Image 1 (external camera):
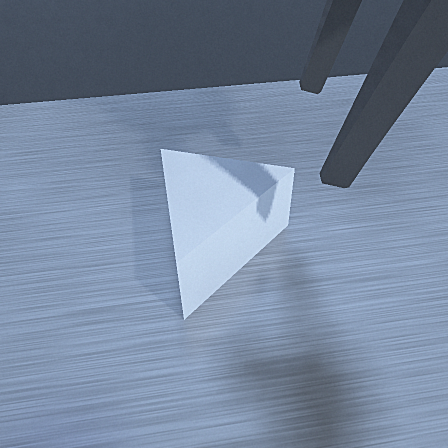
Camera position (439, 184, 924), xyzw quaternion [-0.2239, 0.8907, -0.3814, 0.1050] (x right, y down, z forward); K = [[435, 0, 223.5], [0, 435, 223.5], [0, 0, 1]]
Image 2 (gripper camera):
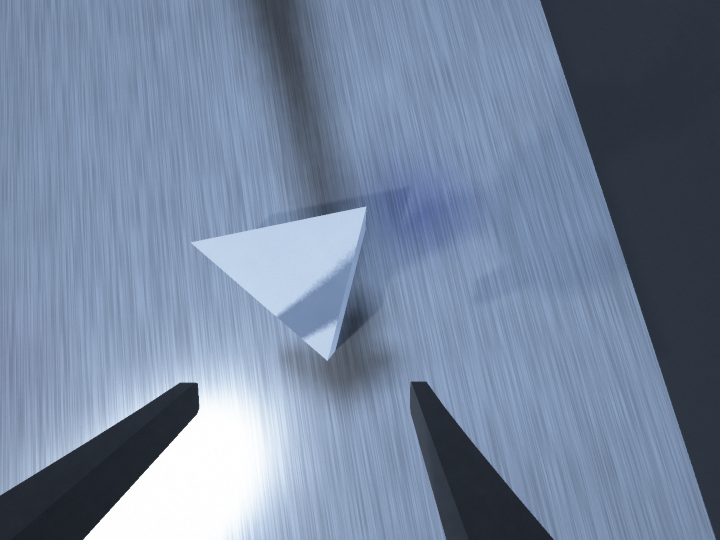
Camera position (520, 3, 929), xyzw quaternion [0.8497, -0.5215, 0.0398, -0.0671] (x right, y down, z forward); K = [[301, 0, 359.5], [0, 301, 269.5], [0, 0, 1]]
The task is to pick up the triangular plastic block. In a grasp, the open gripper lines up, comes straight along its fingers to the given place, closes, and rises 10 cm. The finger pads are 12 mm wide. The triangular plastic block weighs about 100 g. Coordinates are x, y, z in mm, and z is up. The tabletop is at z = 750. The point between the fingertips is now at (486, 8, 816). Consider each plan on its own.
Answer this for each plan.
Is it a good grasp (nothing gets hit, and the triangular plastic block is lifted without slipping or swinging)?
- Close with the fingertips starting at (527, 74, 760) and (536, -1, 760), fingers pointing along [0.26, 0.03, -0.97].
No.
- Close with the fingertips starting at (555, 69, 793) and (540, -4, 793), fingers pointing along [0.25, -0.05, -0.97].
No.
